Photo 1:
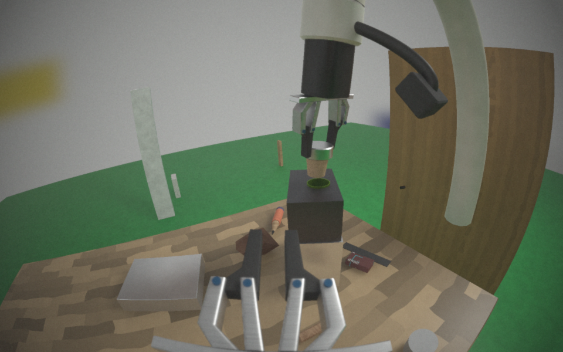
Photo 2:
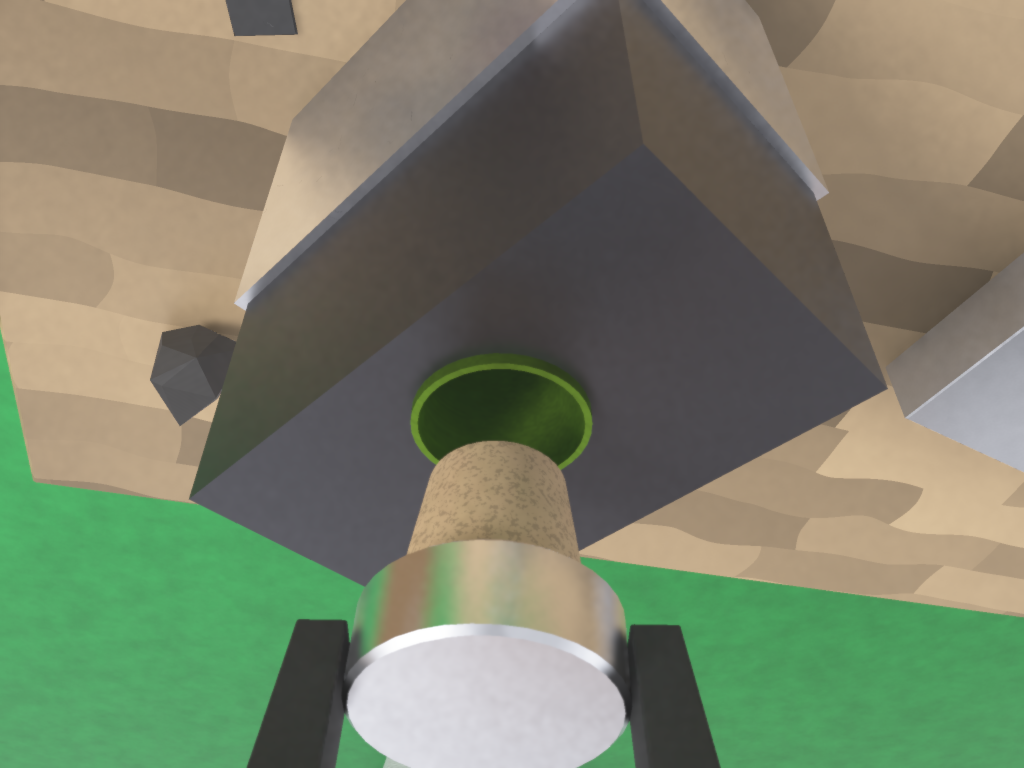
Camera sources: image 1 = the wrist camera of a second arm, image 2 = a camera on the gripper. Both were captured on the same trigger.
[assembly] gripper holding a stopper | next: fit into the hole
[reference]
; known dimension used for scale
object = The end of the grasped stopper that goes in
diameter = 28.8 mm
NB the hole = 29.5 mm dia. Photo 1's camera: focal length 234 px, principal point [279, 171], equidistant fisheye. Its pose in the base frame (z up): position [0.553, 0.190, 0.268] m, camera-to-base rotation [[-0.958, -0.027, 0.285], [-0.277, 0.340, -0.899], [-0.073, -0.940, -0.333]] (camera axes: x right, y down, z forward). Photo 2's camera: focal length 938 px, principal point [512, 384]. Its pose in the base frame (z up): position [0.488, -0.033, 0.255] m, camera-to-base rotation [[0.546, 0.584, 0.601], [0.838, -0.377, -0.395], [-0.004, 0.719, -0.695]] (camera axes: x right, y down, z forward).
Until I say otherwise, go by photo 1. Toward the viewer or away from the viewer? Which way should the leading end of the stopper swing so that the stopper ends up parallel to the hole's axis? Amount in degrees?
2° toward

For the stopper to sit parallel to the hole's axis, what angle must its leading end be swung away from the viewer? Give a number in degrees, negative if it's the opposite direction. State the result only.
-2

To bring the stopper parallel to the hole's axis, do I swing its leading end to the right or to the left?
Right

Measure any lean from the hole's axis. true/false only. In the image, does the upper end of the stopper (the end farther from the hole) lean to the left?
false

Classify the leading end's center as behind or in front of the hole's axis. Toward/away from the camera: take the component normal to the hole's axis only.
Behind

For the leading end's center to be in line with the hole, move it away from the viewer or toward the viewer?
Toward
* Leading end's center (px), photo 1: [316, 174]
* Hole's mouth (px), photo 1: [318, 182]
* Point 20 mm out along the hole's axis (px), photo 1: [318, 168]
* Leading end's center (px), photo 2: [497, 490]
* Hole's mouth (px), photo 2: [501, 427]
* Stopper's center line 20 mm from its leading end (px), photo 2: [492, 584]
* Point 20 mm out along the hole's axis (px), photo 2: [499, 520]
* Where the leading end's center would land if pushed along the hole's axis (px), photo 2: [498, 443]
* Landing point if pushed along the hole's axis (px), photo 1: [316, 181]

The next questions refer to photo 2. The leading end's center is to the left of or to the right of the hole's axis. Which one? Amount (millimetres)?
0.5 mm left

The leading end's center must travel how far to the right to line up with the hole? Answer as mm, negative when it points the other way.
0.5

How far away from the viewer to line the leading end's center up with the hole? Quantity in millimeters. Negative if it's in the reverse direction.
-4.4

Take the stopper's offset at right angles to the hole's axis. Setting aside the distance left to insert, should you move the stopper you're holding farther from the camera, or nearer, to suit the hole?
Nearer
